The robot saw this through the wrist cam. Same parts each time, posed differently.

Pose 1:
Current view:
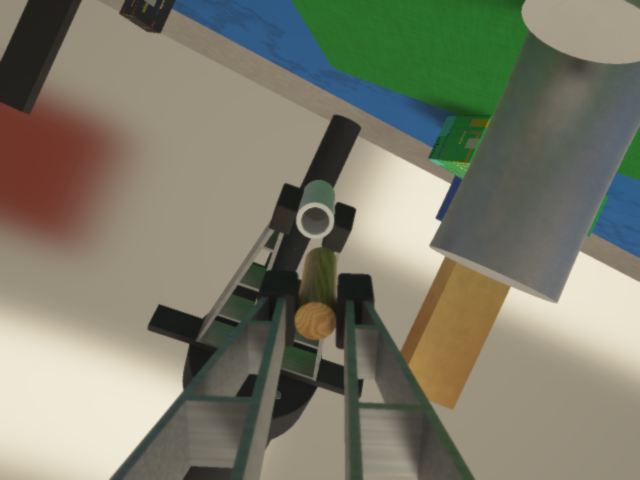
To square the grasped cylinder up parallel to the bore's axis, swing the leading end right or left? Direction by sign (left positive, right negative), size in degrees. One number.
0
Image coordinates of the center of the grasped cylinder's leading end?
(321, 262)
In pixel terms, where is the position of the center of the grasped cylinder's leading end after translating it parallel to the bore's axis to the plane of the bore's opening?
(324, 229)

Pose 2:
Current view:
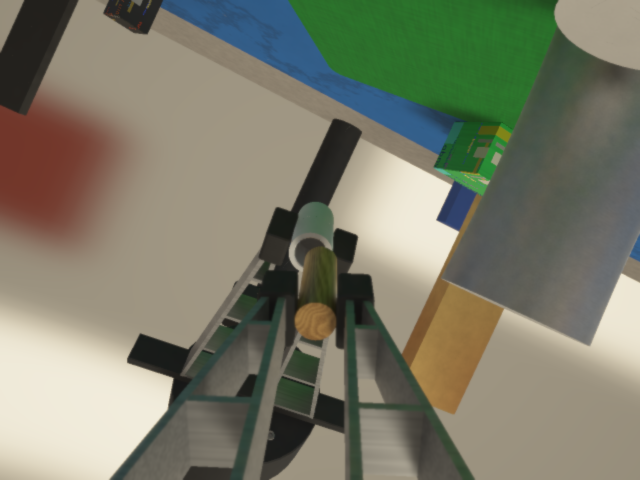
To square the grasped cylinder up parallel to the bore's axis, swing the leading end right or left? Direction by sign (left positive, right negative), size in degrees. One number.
0
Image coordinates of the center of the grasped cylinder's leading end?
(320, 261)
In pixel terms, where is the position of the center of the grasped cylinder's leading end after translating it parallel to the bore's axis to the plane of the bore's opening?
(321, 257)

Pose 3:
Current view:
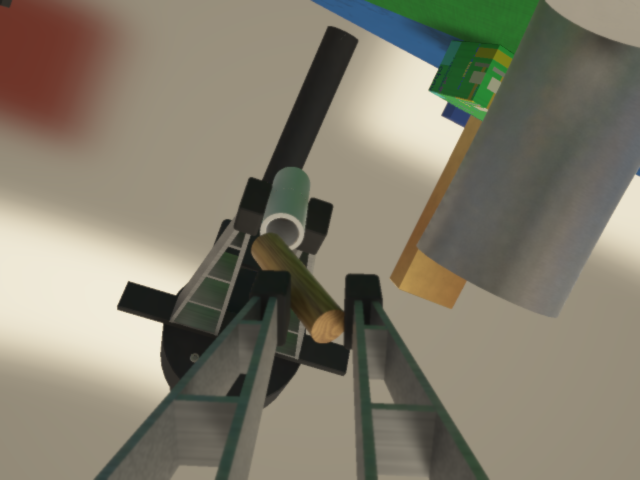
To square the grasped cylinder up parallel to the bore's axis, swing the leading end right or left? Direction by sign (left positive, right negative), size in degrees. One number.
-29
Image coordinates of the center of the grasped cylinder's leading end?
(267, 247)
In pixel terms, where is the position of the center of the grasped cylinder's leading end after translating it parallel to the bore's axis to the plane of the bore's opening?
(270, 232)

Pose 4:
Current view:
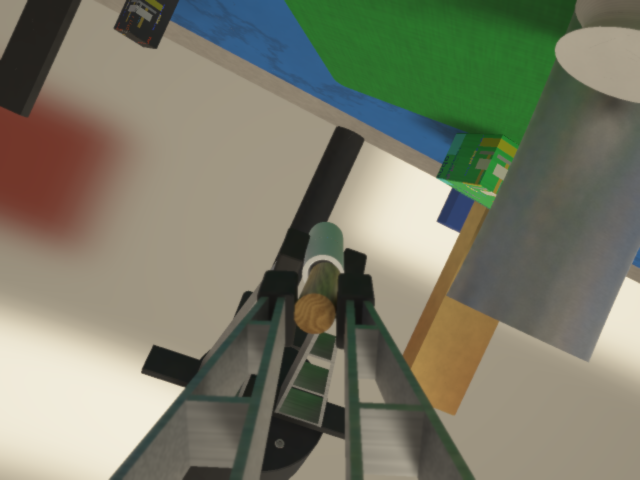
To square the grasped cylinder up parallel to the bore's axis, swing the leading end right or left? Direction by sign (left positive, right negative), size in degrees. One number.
+3
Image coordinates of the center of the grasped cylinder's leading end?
(325, 278)
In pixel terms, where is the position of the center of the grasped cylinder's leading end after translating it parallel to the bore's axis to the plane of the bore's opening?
(326, 265)

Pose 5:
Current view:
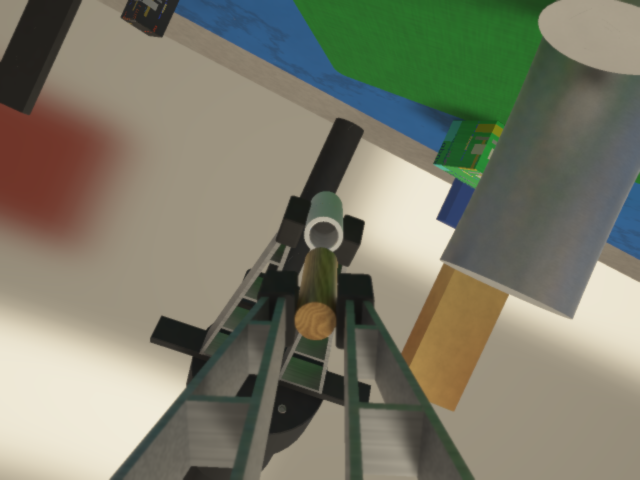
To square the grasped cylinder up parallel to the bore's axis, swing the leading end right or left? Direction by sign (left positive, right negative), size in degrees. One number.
0
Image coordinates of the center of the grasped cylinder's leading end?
(321, 262)
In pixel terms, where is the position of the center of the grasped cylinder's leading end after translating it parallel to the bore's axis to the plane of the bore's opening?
(323, 235)

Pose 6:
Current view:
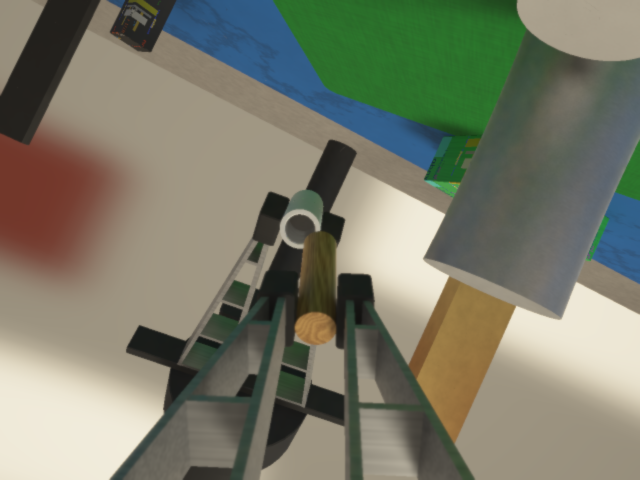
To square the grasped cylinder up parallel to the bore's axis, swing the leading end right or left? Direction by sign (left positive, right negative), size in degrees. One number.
0
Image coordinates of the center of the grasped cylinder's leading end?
(320, 245)
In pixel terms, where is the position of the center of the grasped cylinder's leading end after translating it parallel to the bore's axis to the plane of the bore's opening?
(322, 229)

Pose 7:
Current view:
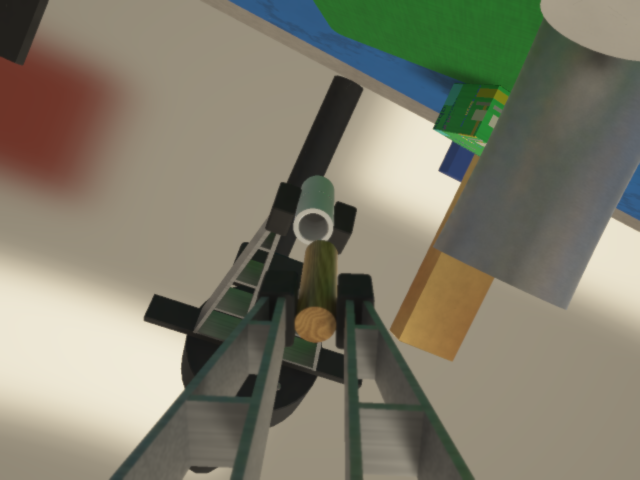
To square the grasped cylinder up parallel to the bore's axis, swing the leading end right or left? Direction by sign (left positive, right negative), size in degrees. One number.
0
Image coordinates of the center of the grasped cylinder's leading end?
(321, 254)
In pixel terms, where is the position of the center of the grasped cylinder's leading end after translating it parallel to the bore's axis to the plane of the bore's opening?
(323, 226)
